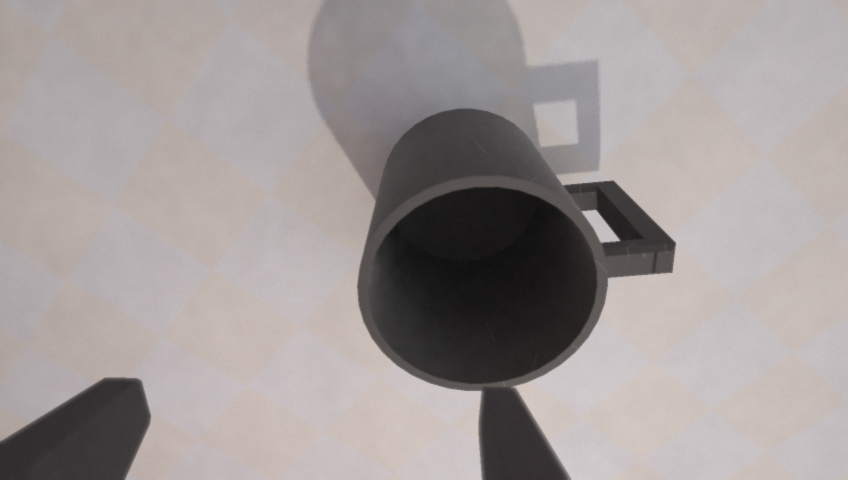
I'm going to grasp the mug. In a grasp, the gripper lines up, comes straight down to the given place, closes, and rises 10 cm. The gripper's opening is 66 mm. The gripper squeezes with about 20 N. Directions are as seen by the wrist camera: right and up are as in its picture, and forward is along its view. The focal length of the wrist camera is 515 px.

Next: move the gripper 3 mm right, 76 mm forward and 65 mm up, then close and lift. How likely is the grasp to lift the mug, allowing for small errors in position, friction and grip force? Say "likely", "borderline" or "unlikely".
unlikely

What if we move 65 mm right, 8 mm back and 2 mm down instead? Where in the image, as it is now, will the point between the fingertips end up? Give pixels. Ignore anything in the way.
(659, 430)

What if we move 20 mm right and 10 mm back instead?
(413, 420)
